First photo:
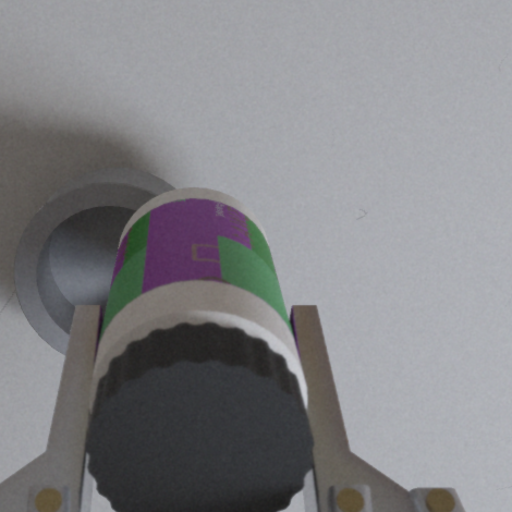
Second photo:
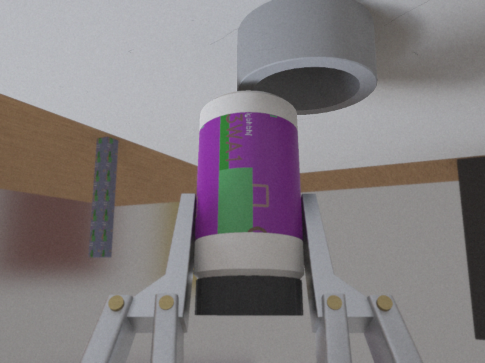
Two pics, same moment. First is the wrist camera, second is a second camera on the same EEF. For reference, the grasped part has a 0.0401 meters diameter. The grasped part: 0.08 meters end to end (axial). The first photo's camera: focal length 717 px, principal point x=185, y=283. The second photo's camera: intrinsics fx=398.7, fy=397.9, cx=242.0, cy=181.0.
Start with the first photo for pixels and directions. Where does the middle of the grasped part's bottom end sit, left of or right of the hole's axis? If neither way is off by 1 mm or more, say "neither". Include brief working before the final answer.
Leading end at x=193, y=256, hole at x=111, y=279
Gap along the axis ≈ 6.2 mm
Pushed straight in, it lands at x=193, y=250
Its miss has a component of 76.4 px right
Scale that way ≈ 3.62 px/mm
Offset = 76.4 / 3.62 = 21.1 mm
Answer: right

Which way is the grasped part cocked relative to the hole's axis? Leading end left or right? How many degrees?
1° left

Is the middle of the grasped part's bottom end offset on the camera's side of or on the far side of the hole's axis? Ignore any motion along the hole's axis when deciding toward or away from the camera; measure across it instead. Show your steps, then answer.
The first photo: leading end at x=193, y=256, hole at x=111, y=279
The second photo: leading end at x=248, y=113, hole at x=305, y=91
Let g be the gap along the axis, d the offset away from the first photo's camera, and s the offset to the right in the first photo
s ≈ 21.1 mm
In the first photo it looks -12.3 mm out along the axis: 0.33 g + 0.93 d - 0.15 s = -12.3
In the second photo it looks 7.6 mm out along the axis: 0.92 g - 0.37 d - 0.12 s = 7.6
Solving: g = 6.2 mm, d = -12.0 mm
Answer: camera's side

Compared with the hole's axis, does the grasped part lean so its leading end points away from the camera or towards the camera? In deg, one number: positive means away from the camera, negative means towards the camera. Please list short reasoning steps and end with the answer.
If it were straight, the grasped part would be seen about 16° from end-on
It's seen about 25° from end-on
Its tail end leans 25 - 16 = 9° away from the camera, so its leading end points towards the camera
Answer: -9
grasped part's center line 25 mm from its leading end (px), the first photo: x=194, y=300
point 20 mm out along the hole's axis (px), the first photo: x=103, y=304
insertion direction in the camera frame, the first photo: [0.00, -0.32, 0.95]
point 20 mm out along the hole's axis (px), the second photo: x=307, y=139
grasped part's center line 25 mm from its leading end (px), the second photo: x=248, y=169
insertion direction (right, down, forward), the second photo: [0.00, -0.98, 0.19]
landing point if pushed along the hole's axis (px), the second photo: x=248, y=99
